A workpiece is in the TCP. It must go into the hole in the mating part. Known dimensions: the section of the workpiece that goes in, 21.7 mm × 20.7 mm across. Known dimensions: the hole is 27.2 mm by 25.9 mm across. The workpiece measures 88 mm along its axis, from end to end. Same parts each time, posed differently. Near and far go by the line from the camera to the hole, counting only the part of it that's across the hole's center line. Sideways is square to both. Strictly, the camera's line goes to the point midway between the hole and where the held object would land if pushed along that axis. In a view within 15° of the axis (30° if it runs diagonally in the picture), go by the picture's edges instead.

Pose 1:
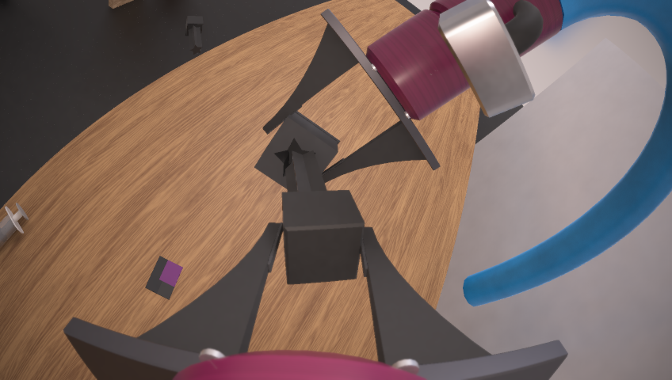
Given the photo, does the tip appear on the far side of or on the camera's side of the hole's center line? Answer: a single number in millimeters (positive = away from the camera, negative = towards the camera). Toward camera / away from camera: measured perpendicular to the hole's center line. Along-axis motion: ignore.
0.2

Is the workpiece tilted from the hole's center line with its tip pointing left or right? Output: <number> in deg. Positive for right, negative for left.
-12

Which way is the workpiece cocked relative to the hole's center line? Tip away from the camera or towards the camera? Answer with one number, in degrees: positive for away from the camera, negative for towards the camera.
-3
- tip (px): (302, 163)
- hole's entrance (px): (294, 159)
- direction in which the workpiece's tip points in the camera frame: [-0.19, -0.48, 0.86]

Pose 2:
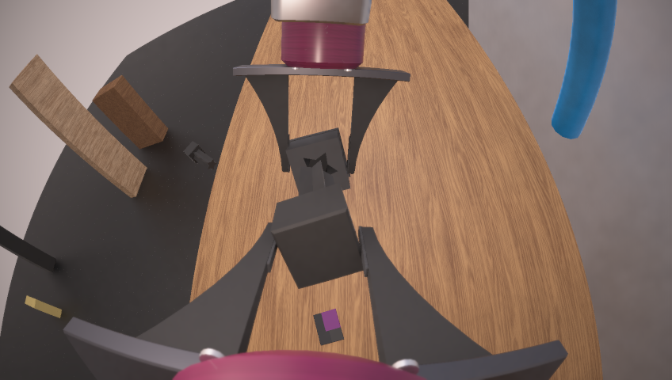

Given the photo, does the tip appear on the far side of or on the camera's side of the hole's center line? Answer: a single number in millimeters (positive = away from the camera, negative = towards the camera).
-4.2

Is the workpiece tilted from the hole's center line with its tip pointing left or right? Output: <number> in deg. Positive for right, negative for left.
-4

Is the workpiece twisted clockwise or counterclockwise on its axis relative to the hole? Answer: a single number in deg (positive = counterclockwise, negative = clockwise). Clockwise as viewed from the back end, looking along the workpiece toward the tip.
3

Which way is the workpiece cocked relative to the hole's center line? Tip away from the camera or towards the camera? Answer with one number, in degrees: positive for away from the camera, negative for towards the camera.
1
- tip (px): (315, 176)
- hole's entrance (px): (318, 169)
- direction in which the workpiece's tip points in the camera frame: [-0.09, -0.37, 0.93]

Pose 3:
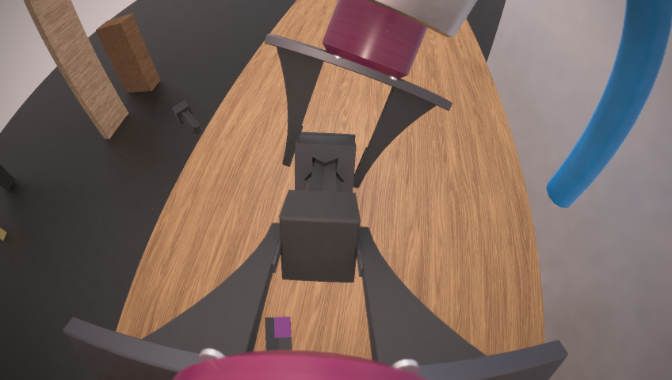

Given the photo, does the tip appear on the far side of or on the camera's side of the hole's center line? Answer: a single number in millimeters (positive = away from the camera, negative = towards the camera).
0.0

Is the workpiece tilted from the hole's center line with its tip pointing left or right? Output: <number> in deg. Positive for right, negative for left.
0

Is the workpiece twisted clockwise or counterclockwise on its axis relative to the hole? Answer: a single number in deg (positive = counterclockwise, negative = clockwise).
0

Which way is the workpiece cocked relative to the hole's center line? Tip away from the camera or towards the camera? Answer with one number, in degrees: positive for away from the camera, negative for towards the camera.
0
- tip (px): (324, 175)
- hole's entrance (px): (324, 174)
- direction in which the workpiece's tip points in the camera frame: [-0.01, -0.37, 0.93]

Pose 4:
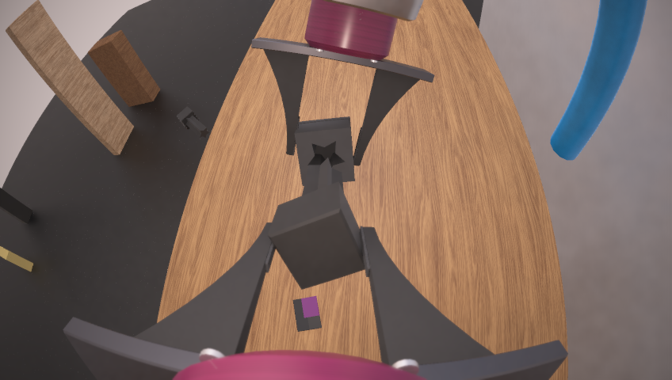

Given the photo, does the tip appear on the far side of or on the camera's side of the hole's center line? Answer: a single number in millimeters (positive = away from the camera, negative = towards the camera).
3.2

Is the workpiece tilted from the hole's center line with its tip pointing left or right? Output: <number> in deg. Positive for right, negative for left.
0

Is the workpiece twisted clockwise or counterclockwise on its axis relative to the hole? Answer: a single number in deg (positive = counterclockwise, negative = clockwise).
17

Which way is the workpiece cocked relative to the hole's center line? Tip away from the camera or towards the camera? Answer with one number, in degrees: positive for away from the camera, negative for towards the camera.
3
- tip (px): (324, 173)
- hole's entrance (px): (325, 157)
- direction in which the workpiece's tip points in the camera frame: [-0.02, -0.39, 0.92]

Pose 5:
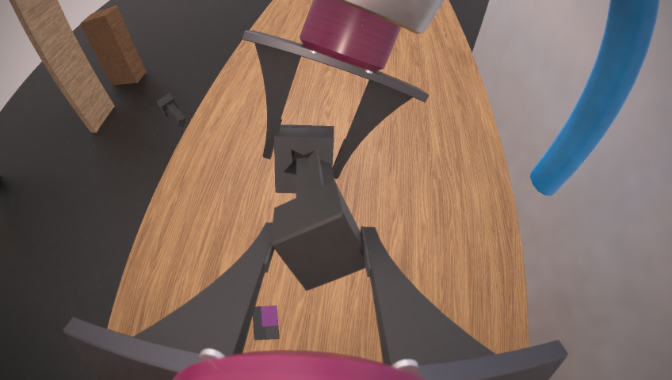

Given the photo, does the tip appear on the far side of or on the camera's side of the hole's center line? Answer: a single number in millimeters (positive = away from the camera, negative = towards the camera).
-4.2

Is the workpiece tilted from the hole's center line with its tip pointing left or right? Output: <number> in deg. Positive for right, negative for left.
-4

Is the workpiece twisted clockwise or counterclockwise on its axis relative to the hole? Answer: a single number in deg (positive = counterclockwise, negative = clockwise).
27

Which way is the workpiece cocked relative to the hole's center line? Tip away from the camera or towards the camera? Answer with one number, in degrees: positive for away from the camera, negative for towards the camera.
-3
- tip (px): (312, 166)
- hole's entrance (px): (303, 166)
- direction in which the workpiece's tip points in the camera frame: [-0.11, -0.46, 0.88]

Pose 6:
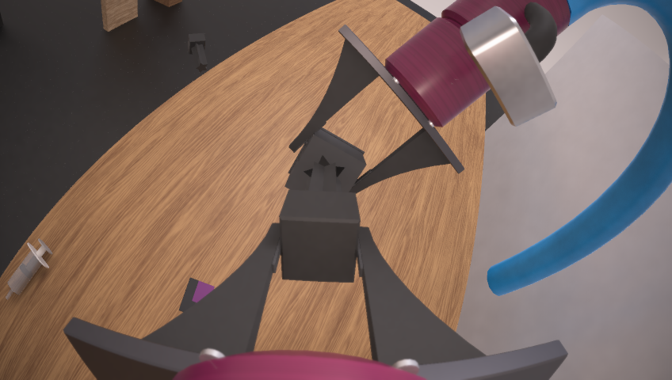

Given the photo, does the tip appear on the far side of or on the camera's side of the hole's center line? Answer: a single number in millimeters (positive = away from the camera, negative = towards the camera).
-0.7

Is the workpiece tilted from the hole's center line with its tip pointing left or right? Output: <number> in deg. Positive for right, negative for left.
0

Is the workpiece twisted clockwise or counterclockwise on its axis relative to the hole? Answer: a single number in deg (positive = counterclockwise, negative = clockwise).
28

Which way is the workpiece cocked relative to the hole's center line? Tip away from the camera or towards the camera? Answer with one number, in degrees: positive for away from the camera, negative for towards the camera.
0
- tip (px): (324, 175)
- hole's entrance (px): (324, 175)
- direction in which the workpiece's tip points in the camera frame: [-0.01, -0.37, 0.93]

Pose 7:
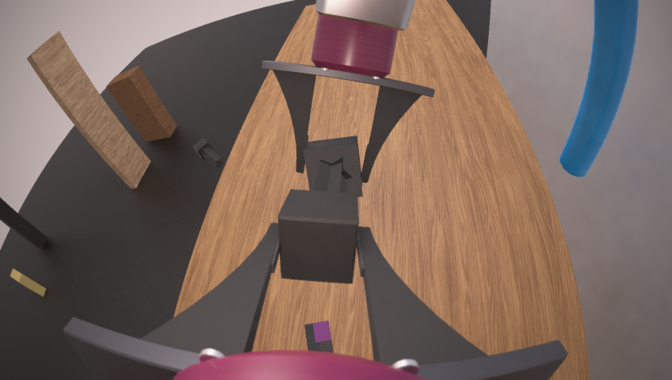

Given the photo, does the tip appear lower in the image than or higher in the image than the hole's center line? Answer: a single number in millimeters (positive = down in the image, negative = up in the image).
-5.6

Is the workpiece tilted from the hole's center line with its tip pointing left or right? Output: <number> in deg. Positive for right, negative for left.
1

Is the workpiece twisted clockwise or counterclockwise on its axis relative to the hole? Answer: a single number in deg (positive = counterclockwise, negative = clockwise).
-10

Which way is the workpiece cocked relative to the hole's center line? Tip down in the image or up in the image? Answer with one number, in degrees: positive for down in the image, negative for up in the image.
-4
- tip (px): (331, 175)
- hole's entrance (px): (333, 173)
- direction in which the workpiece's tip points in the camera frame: [0.04, -0.38, 0.93]

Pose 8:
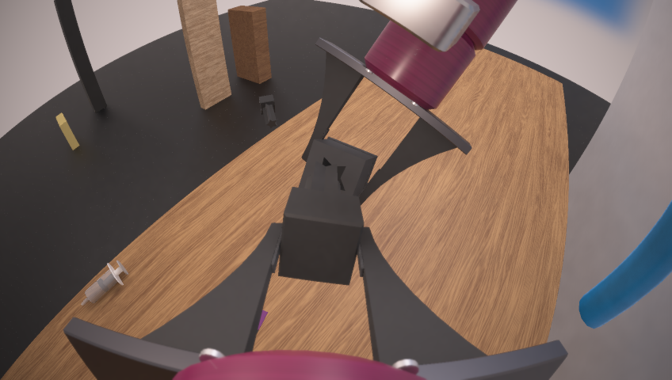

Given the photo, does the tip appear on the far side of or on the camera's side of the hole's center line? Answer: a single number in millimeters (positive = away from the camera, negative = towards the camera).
-1.4

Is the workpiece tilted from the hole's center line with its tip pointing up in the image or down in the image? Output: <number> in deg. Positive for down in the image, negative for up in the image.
-18

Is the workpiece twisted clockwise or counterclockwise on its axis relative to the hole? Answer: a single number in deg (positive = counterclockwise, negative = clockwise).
9

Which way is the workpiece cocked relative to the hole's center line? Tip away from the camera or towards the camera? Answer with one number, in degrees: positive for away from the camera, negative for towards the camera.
14
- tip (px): (324, 175)
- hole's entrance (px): (329, 177)
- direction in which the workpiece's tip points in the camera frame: [-0.01, -0.37, 0.93]
